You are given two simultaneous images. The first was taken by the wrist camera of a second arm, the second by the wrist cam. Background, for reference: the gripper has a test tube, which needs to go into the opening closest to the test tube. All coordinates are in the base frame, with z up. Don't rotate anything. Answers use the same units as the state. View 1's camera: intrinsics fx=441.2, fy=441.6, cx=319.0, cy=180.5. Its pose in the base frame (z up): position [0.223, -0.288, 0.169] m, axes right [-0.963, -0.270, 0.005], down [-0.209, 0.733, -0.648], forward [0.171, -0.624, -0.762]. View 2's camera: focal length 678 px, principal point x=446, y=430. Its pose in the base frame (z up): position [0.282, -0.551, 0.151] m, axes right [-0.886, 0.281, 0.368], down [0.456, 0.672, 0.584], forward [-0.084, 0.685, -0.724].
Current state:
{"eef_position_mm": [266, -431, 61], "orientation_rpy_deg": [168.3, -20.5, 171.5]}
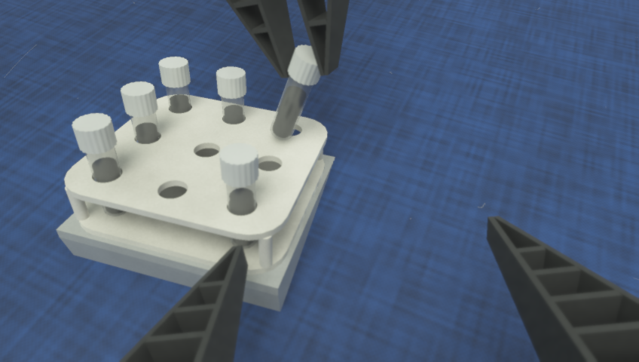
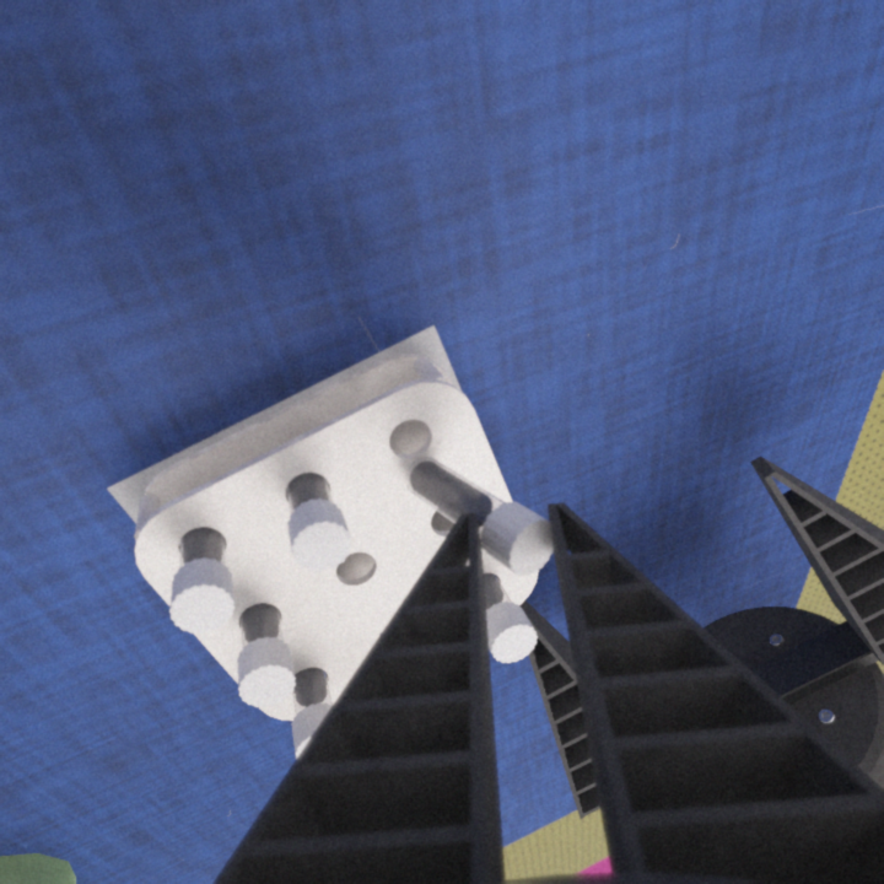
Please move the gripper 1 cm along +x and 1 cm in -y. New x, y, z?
[276, -441, 61]
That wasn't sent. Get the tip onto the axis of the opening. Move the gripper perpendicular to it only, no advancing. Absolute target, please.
[264, -440, 59]
